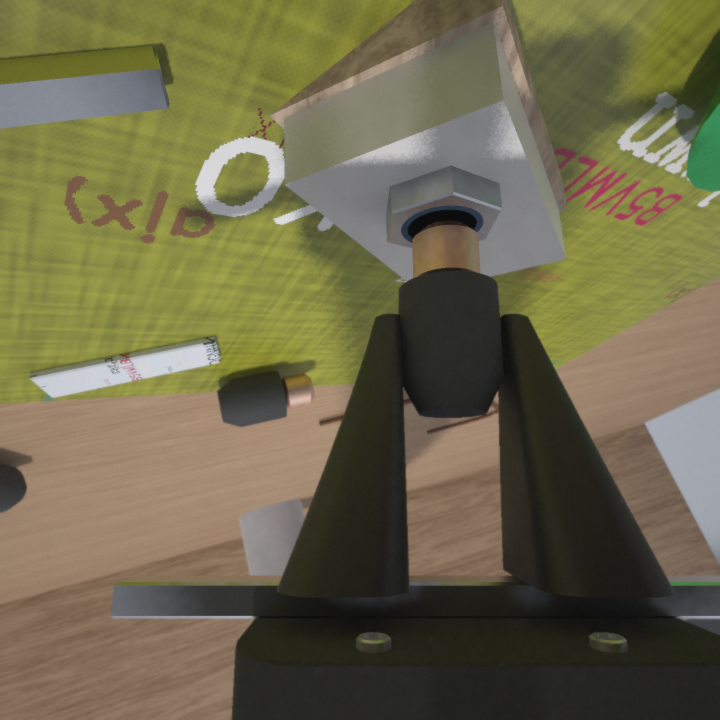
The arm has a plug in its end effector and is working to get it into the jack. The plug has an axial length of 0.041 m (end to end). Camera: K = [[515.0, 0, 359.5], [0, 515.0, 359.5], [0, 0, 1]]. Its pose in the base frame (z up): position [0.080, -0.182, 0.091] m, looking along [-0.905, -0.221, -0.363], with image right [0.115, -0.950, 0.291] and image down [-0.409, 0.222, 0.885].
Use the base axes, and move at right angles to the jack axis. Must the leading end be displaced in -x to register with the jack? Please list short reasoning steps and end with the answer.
Move right ≈ -0.5 mm, along [0.31, -0.91, 0.27]
Move away from the camera ≈ -1.7 mm, along [-0.93, -0.35, -0.09]
x: -0.5 × 0.31 + -1.7 × -0.93 = 1.4 mm
=> No
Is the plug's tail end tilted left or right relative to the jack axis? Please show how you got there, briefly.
Leading end at [444, 232]
30 mm back along its center line: [450, 362]
If it were straight, that would be at [456, 362]
The difference has a component of 6.4 px left
At about 4.84 px/mm, that's 6.4 / 4.84 = 1.3 mm
Its tail end leans asin(1.3 / 30) = 2° that way, so its leading end points right
=> Left
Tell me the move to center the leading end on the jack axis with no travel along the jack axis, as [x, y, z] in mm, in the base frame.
[1.4, 1.1, 0.0]
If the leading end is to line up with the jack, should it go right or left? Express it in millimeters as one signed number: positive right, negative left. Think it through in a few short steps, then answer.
Leading end at [444, 232], jack at [441, 227]
Gap along the axis ≈ 0.4 mm
Pushed straight in, it lands at [444, 230]
Its miss has a component of 2.4 px right
Scale that way ≈ 4.57 px/mm
Offset = 2.4 / 4.57 = 0.5 mm
=> -0.5
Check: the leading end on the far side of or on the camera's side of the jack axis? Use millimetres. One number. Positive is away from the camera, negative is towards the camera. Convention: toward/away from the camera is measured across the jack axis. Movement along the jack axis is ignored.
1.7
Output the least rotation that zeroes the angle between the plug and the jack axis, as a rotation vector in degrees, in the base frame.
[3, 0, 0]
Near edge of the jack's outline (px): [440, 209]
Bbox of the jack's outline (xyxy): [407, 209, 476, 243]
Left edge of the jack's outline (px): [407, 232]
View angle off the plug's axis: 62°
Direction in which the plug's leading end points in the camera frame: [0.00, -0.97, 0.24]
